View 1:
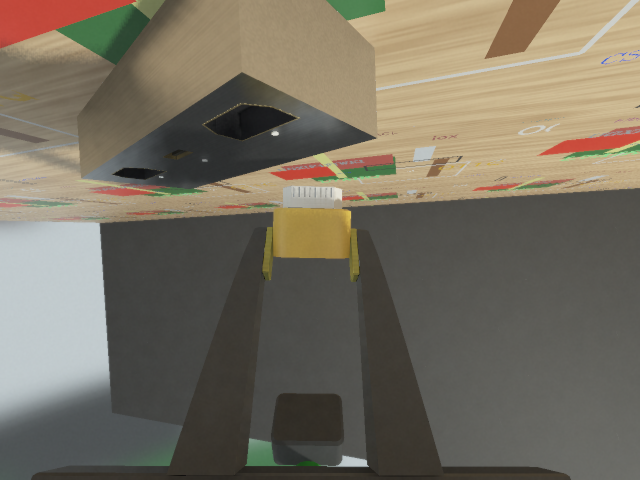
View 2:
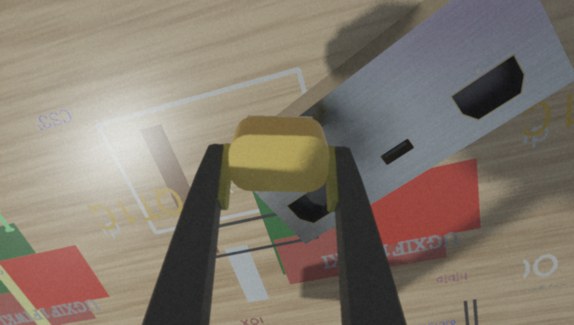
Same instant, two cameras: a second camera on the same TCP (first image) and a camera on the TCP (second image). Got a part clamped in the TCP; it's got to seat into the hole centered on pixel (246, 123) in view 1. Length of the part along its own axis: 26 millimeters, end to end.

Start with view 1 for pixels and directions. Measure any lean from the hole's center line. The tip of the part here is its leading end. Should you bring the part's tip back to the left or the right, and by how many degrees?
The left, 3.4°
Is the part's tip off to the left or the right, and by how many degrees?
The right, 3.4°
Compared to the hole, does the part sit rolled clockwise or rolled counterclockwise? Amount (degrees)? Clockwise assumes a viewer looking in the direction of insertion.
40.9° clockwise
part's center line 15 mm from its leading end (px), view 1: (311, 227)
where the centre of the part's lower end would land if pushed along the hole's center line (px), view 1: (311, 158)
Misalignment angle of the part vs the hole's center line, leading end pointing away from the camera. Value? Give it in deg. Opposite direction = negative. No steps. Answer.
-1.0
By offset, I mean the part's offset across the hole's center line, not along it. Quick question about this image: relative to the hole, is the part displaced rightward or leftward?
It's displaced rightward.
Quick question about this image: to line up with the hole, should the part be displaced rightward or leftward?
It should be displaced leftward.
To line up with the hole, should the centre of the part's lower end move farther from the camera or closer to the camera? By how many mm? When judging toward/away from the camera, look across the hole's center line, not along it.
34.2 mm closer
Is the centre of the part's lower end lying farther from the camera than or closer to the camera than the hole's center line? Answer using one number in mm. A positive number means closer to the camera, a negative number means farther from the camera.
-34.2
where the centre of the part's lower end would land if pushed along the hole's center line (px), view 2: (281, 122)
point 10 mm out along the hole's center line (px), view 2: (319, 216)
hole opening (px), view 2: (318, 202)
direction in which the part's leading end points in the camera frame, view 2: [-0.01, -0.43, 0.90]
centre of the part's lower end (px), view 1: (312, 188)
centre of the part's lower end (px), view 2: (279, 133)
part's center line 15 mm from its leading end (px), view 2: (279, 150)
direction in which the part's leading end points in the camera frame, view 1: [0.02, -1.00, -0.04]
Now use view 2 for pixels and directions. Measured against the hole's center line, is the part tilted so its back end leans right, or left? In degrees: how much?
3.5° right
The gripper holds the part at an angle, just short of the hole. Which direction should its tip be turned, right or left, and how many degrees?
Right, 3.5 degrees
